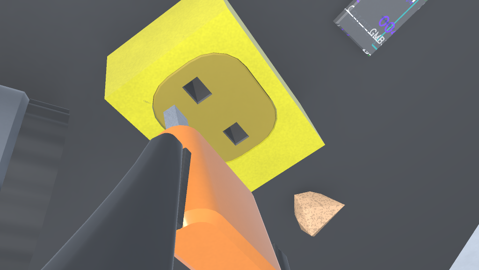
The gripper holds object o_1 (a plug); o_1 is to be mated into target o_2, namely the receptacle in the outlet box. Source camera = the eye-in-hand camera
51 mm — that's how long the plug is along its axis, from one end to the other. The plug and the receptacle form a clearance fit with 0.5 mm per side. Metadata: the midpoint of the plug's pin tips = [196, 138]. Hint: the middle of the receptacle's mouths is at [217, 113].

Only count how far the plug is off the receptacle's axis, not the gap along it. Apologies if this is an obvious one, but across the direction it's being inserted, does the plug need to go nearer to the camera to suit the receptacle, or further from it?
nearer

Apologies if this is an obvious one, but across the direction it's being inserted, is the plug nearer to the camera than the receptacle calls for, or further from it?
further

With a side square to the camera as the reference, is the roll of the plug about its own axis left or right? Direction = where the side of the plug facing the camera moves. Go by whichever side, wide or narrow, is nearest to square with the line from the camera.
Left

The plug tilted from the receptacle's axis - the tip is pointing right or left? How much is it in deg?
Left, 1°

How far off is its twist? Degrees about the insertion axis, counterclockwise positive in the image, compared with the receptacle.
-2

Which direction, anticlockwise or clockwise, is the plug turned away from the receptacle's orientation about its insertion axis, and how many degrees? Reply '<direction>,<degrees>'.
clockwise,2

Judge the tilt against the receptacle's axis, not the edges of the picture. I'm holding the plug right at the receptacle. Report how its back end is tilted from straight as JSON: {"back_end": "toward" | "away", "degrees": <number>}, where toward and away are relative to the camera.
{"back_end": "toward", "degrees": 2}

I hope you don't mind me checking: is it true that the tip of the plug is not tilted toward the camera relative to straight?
Yes
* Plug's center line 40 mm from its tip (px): [220, 233]
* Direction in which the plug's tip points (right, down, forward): [-0.23, -0.55, 0.80]
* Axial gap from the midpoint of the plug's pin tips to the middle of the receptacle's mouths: 9 mm
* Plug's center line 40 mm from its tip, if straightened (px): [218, 237]
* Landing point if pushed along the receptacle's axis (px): [192, 122]
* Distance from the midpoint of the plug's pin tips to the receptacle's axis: 9 mm
